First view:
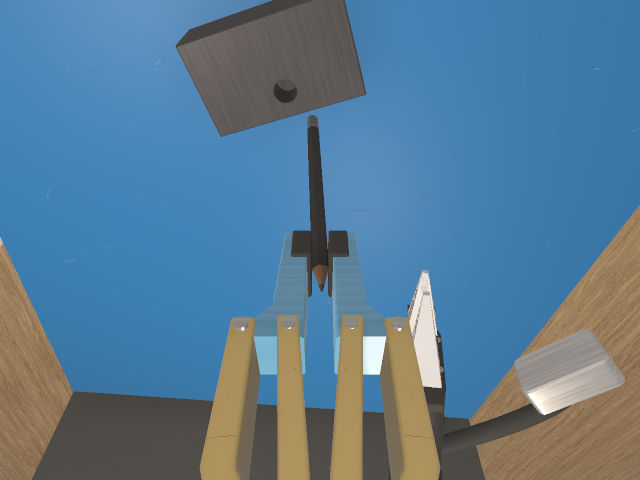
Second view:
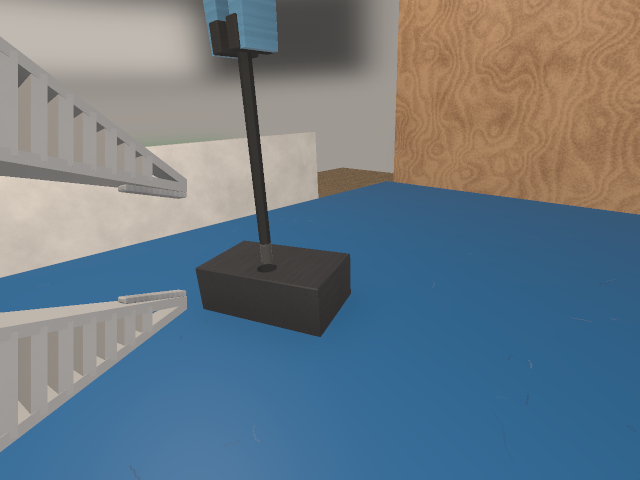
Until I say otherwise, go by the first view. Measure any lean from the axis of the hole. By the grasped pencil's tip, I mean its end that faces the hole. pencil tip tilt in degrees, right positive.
-2
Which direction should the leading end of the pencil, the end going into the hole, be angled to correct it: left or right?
right
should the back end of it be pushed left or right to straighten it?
left
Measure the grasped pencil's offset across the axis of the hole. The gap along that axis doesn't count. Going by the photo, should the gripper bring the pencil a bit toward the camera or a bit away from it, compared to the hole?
A bit toward the camera, 10.7 mm.
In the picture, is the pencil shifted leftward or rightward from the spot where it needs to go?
It's shifted rightward.
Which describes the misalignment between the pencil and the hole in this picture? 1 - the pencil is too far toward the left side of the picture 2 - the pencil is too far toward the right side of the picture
2
